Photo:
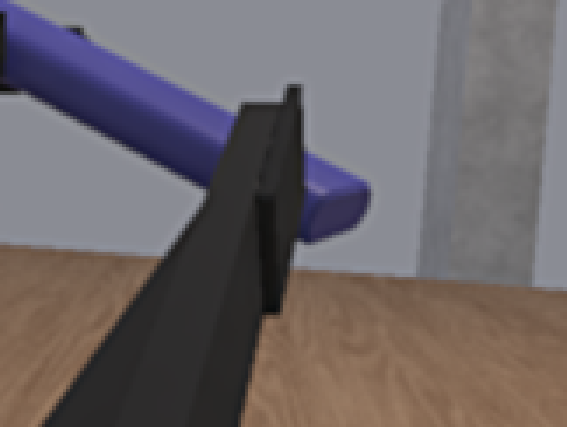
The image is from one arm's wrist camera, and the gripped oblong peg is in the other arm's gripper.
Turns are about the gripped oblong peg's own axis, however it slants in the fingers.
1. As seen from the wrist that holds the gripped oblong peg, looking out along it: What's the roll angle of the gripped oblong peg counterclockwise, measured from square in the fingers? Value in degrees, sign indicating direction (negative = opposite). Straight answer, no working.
-9.1
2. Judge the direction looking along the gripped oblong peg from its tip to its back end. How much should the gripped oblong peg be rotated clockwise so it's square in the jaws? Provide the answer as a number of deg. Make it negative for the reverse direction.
9.1
